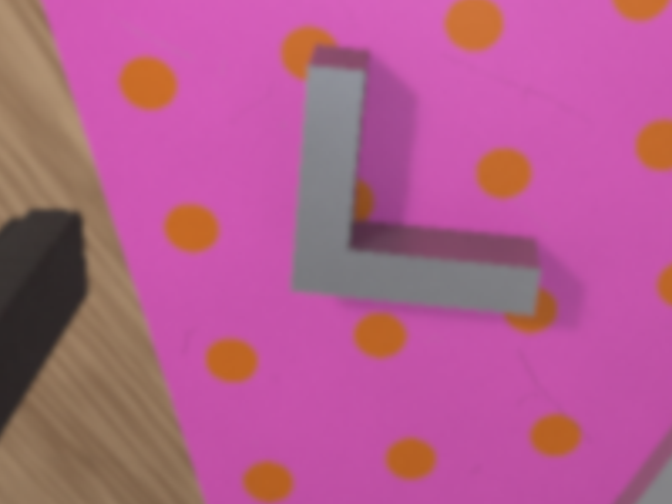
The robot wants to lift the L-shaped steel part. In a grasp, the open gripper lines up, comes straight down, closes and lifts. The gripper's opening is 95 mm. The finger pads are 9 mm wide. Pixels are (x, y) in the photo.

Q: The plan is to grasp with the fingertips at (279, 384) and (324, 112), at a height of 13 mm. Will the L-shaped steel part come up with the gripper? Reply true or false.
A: false
